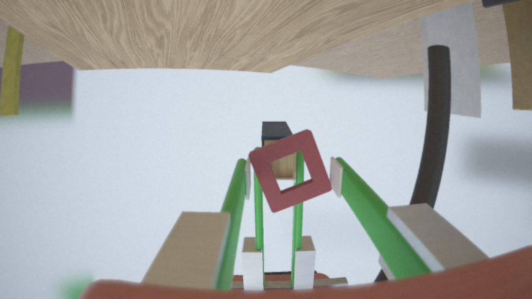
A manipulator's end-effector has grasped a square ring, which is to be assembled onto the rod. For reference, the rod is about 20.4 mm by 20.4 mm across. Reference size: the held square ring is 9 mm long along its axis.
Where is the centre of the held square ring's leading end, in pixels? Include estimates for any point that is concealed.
(290, 169)

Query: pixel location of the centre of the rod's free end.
(280, 166)

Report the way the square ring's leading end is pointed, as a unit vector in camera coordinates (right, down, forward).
[0.00, -0.14, 0.99]

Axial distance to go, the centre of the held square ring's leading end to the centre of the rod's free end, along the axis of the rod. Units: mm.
6.2 mm

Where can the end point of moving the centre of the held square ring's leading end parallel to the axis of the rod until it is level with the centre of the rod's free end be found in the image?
(289, 166)

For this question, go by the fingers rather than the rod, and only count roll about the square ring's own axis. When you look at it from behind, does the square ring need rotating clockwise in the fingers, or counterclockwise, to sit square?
clockwise

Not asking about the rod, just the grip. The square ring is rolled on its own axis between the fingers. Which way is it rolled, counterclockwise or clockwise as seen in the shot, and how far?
Counterclockwise, 21°

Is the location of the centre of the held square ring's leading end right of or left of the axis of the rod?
right

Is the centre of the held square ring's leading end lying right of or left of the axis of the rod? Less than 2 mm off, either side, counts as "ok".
right

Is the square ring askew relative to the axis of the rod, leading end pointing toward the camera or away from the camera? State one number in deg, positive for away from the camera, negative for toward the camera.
6

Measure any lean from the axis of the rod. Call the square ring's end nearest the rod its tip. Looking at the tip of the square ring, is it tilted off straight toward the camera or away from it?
Away

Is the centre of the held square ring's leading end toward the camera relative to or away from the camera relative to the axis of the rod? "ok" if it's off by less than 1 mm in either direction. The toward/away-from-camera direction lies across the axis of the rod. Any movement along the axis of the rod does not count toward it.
away

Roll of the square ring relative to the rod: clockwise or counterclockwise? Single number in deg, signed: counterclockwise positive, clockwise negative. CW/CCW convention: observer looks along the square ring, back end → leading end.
21

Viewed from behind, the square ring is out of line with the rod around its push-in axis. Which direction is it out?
Counterclockwise
